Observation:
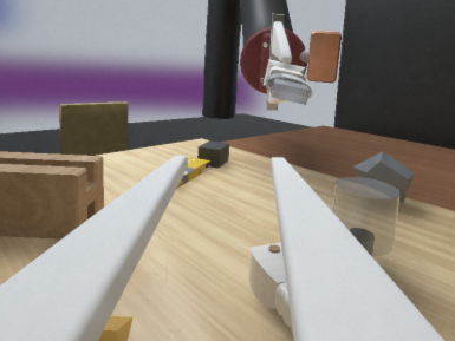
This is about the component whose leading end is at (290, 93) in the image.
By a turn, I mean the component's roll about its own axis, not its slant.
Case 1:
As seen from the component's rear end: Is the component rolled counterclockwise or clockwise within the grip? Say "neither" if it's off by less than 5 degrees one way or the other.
counterclockwise
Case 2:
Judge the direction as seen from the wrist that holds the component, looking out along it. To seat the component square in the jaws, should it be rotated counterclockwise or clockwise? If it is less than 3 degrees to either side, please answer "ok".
clockwise
